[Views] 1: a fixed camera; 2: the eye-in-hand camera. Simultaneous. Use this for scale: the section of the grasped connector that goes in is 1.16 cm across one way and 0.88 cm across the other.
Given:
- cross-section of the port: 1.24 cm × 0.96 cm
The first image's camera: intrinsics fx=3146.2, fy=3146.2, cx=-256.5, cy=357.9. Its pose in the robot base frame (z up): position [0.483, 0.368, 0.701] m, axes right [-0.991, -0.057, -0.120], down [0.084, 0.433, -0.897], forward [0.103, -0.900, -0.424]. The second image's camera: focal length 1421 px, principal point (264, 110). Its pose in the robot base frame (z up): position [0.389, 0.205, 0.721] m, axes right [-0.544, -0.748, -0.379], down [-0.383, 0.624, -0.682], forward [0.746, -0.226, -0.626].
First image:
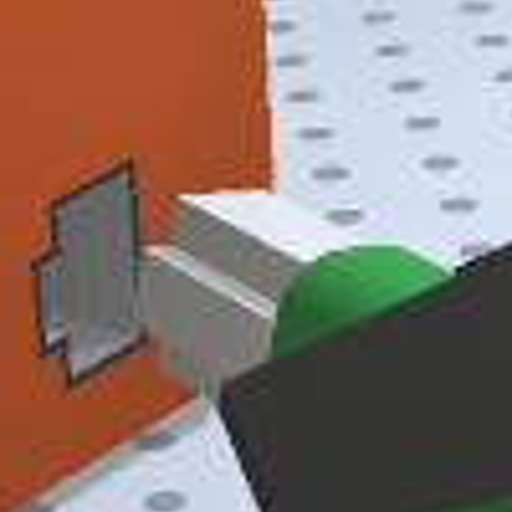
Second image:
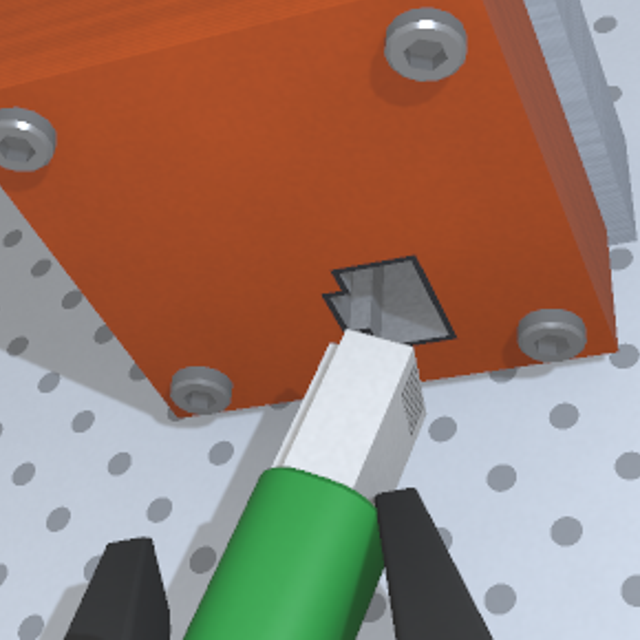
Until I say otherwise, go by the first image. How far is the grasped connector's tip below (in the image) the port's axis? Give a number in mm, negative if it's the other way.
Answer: -1.6
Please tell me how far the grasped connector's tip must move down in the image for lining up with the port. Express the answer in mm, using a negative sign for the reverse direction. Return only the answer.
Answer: +1.6
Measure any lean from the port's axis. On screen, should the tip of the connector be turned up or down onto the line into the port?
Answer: down
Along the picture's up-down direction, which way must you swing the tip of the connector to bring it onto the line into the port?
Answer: Downward
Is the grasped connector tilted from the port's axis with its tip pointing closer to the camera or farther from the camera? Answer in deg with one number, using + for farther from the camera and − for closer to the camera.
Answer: +18
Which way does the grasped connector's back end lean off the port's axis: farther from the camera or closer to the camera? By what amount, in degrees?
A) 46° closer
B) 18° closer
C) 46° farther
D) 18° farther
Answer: B
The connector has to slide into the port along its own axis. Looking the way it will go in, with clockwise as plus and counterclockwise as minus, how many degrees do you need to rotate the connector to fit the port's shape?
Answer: -12°
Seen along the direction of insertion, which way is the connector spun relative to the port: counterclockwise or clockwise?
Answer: It's spun clockwise.
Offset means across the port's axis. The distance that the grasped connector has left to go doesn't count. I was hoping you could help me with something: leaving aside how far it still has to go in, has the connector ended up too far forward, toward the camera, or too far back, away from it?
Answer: forward
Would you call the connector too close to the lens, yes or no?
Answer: Yes
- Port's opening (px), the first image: (99, 274)
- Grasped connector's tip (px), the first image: (208, 278)
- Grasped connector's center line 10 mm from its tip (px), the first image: (296, 327)
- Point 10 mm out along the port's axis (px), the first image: (219, 306)
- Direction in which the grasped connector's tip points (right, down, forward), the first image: [-0.42, -0.32, 0.85]
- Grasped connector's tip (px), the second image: (388, 370)
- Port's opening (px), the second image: (395, 304)
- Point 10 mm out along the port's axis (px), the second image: (391, 389)
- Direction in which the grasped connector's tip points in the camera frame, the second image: [0.41, -0.72, 0.56]
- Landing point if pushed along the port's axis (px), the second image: (391, 294)
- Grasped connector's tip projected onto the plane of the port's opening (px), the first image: (99, 249)
